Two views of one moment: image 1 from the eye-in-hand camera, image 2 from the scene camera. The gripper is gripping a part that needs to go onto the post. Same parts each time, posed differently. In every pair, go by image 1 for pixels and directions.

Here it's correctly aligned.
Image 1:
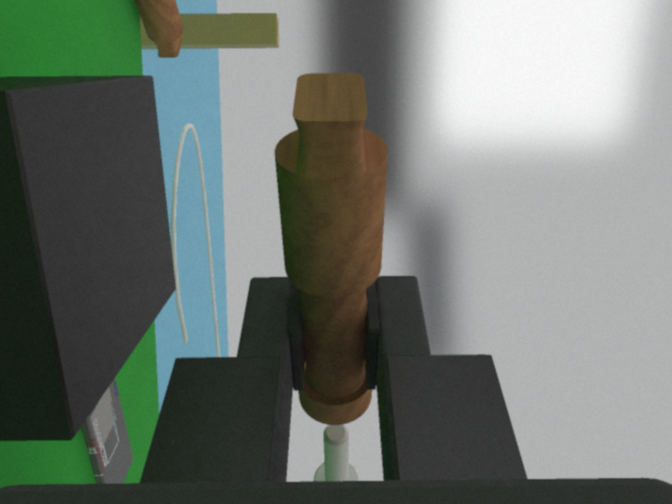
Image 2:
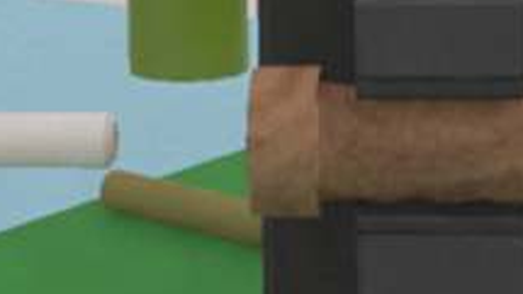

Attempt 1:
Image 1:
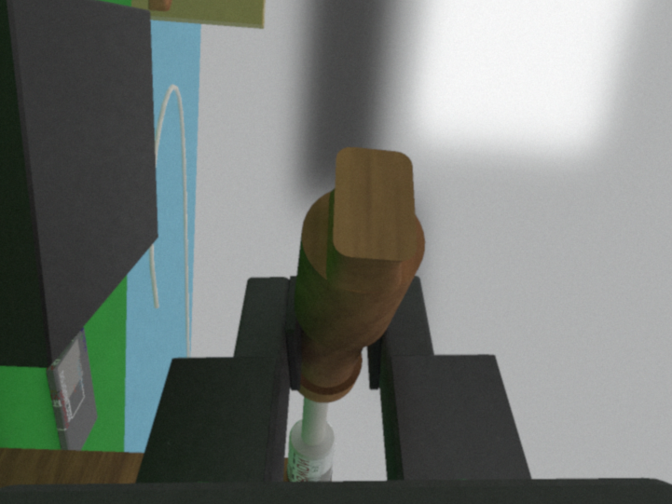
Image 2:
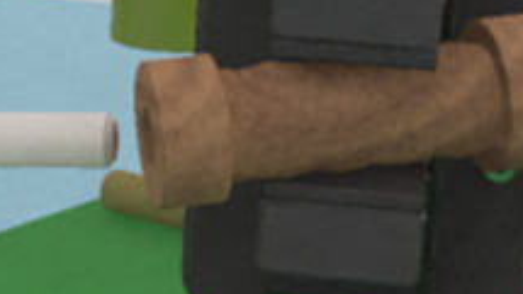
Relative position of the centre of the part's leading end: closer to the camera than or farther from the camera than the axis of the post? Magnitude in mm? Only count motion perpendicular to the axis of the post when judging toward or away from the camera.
2.4 mm farther
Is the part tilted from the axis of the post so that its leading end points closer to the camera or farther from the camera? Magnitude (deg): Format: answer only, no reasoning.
20 degrees farther
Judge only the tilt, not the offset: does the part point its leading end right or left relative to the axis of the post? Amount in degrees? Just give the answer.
3 degrees left
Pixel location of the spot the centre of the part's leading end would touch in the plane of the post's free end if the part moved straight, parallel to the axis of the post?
(322, 378)
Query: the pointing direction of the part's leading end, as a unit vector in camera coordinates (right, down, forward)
[-0.12, 0.52, 0.85]
